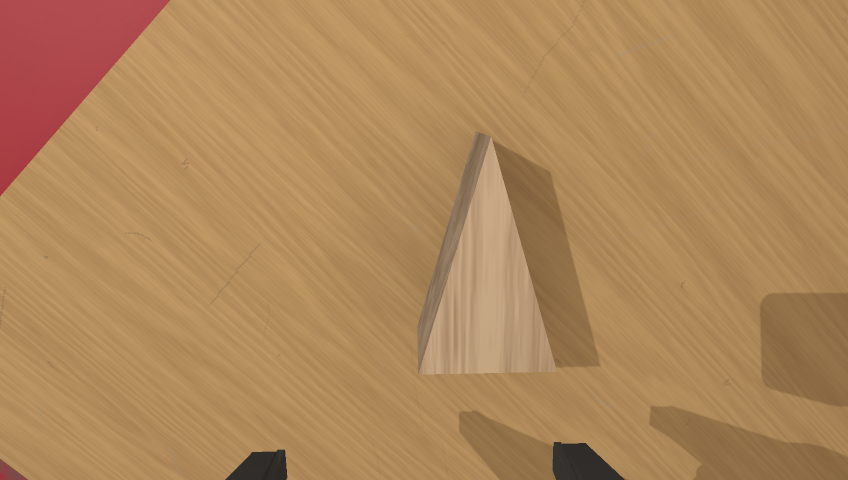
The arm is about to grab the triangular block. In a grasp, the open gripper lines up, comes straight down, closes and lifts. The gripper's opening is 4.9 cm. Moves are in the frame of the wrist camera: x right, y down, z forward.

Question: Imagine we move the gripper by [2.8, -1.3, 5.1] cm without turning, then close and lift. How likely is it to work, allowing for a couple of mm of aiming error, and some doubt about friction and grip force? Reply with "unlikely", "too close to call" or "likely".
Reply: unlikely

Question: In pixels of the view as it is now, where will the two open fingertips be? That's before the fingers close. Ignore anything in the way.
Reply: [433, 343] and [611, 339]

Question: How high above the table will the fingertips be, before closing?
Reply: 1.3 cm
